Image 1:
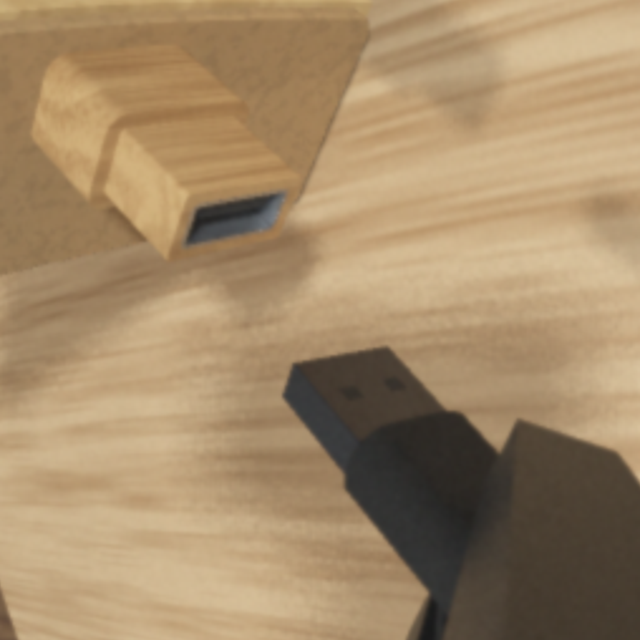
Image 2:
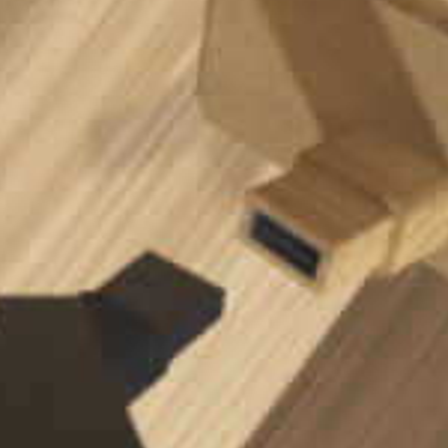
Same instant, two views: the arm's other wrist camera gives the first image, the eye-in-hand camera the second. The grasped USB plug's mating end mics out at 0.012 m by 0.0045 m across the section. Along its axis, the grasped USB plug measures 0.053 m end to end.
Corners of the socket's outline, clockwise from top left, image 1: (196, 207), (285, 191), (271, 227), (183, 246)
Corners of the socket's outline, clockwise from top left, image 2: (253, 205), (322, 251), (314, 281), (247, 235)
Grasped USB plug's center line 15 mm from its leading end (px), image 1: (421, 470)
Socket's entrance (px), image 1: (235, 217)
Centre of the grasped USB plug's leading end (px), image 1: (335, 369)
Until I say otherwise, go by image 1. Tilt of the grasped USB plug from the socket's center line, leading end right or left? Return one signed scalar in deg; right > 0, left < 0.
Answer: 3
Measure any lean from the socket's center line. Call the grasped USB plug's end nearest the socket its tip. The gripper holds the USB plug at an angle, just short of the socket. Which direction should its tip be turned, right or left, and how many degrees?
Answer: Left, 3 degrees
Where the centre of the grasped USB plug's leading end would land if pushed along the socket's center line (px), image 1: (215, 246)
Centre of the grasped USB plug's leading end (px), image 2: (186, 281)
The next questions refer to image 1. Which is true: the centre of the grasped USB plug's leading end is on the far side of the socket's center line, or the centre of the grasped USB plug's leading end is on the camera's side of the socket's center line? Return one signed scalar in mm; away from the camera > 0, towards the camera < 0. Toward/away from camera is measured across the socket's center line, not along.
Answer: 1.3
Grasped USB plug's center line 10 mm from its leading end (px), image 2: (135, 322)
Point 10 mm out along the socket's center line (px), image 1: (291, 273)
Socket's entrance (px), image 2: (283, 243)
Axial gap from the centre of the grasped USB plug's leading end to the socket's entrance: 20.8 mm
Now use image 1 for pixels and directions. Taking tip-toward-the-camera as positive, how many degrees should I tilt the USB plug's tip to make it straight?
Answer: 10 degrees
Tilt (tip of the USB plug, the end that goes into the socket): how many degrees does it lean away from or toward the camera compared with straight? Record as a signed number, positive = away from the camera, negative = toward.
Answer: 10°
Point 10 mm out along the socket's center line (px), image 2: (233, 268)
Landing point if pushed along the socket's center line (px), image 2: (296, 226)
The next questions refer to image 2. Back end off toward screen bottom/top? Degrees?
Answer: Toward screen bottom, 10°
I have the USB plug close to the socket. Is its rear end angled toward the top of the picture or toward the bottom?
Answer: Bottom
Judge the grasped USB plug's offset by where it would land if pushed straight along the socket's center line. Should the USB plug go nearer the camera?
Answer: No
